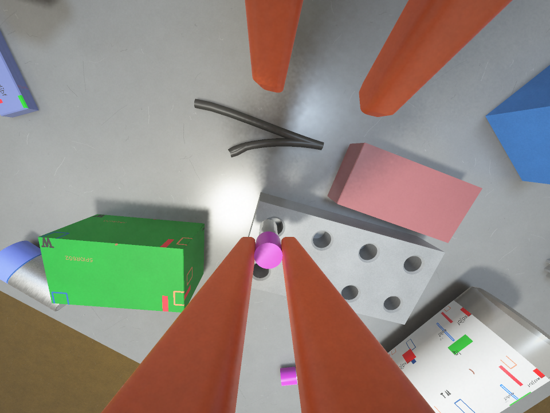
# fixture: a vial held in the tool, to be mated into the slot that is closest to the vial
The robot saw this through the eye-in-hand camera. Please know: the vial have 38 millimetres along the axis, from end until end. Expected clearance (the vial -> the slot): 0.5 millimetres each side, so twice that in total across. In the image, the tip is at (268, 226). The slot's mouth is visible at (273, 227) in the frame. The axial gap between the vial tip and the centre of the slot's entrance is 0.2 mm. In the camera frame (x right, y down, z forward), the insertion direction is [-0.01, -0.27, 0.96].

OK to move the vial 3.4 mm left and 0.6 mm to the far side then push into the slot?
Not yet. That move goes the wrong way. Move the vial 3.4 mm right and 0.6 mm to the far side. Then guide it straight in.
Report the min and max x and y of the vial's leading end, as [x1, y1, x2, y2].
[260, 219, 276, 234]
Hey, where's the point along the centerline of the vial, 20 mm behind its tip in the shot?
(268, 240)
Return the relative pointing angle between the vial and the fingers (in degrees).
0.0
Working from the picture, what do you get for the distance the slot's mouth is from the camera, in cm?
13.3 cm
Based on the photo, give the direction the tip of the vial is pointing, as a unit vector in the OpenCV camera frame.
[0.00, -0.27, 0.96]
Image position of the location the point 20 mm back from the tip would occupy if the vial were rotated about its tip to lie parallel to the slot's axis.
(268, 240)
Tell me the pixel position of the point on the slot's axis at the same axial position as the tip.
(273, 227)
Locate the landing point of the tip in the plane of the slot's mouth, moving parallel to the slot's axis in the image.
(268, 226)
